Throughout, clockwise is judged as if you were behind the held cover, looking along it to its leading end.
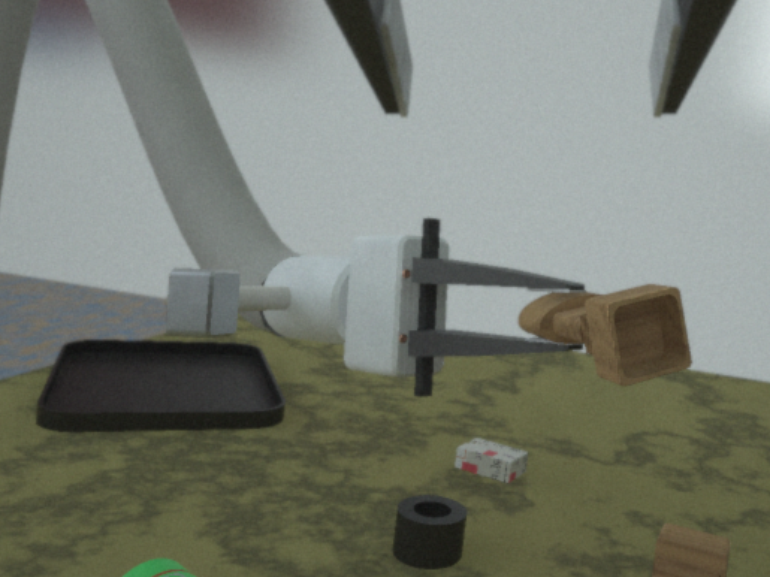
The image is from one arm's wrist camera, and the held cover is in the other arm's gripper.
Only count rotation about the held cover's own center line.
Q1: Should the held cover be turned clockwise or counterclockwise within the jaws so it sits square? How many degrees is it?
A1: 14° counterclockwise

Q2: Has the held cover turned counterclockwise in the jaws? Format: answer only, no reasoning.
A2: No
